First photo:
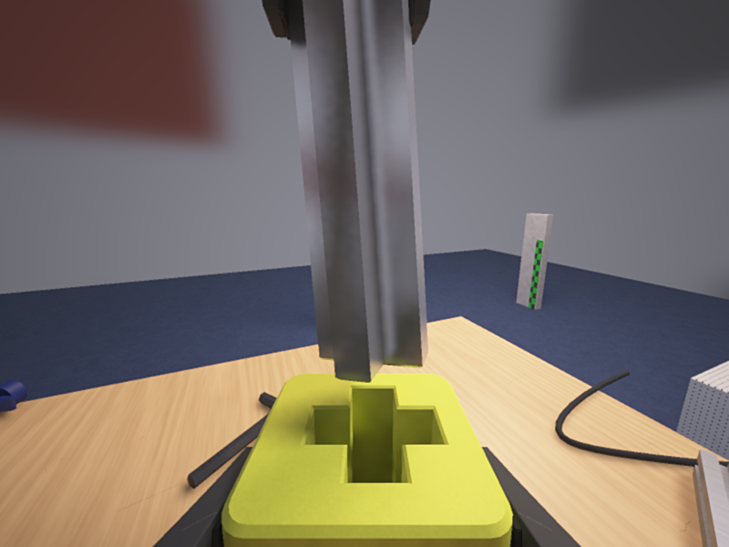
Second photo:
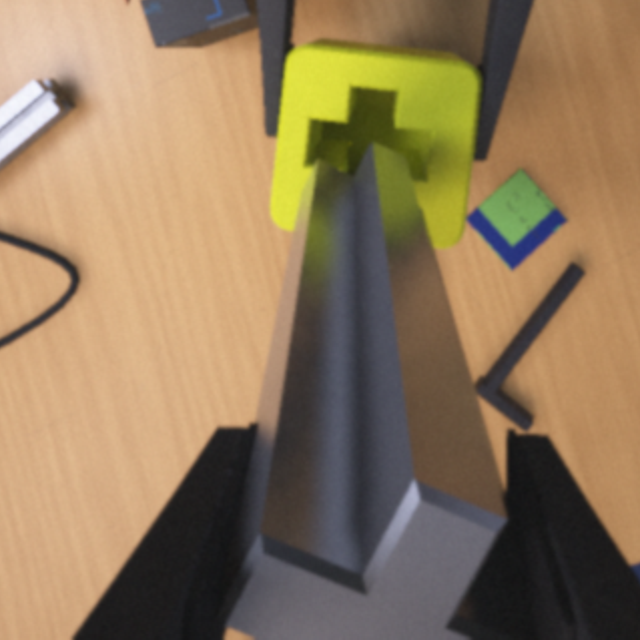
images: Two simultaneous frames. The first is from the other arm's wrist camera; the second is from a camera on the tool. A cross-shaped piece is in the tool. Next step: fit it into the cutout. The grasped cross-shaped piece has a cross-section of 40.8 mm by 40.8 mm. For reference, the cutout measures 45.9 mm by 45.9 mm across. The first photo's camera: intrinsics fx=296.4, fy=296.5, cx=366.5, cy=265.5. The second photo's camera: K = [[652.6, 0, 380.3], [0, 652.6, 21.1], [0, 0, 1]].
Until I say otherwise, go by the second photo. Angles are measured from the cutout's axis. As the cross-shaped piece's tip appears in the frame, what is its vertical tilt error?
Tip tilted up
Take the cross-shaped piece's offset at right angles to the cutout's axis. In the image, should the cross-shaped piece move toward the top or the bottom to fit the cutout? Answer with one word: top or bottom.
top
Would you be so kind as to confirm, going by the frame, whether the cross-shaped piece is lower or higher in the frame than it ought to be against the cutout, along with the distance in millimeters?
Lower, 14 mm
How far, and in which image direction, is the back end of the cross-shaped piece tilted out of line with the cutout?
3.6° to the right
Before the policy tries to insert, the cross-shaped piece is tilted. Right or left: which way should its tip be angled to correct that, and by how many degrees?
Right, 3.6 degrees
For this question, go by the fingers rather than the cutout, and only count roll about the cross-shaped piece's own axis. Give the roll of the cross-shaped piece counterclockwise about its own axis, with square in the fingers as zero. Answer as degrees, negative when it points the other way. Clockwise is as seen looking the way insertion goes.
-26.0
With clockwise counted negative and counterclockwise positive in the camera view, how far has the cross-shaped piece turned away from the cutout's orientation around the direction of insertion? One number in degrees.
-20.2°
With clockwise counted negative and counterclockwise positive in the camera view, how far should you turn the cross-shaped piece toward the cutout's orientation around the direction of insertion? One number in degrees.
+20.2°
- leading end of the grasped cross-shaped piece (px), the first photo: [373, 358]
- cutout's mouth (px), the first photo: [374, 423]
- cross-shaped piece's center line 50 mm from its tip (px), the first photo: [364, 229]
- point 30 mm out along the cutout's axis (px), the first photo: [374, 343]
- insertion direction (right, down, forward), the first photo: [0.00, 0.99, 0.17]
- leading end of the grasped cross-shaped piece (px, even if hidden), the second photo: [362, 199]
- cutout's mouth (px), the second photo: [368, 149]
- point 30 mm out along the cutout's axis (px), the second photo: [365, 168]
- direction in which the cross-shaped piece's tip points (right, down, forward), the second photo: [-0.05, -0.10, 0.99]
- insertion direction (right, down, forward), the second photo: [0.02, -0.01, 1.00]
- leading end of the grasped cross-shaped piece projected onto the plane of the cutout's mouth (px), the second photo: [364, 185]
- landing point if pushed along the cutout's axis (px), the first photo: [373, 399]
